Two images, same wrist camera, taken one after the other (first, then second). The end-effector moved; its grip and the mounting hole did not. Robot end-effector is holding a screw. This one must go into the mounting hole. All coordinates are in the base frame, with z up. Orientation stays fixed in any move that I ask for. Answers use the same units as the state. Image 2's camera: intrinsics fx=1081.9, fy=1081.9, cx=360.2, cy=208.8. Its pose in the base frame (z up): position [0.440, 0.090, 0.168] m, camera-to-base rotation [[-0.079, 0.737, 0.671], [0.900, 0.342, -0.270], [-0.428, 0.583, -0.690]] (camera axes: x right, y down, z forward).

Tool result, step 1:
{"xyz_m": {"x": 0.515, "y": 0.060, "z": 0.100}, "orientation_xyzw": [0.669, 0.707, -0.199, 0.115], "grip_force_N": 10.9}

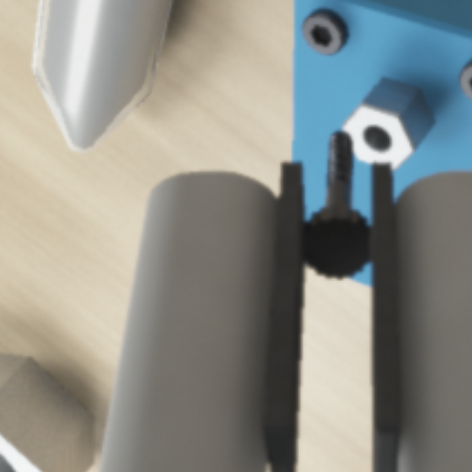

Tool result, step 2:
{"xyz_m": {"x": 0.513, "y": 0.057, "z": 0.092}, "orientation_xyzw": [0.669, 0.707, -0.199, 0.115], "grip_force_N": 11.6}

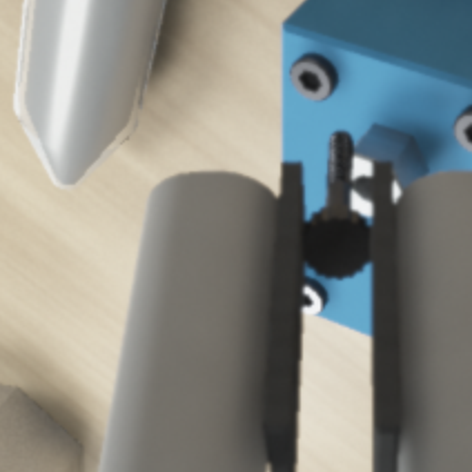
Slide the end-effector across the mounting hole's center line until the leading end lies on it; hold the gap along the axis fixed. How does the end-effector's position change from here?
{"x": 0.008, "y": 0.003, "z": 0.000}
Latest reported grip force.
11.6 N
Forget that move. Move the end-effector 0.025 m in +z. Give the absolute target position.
{"x": 0.513, "y": 0.057, "z": 0.117}
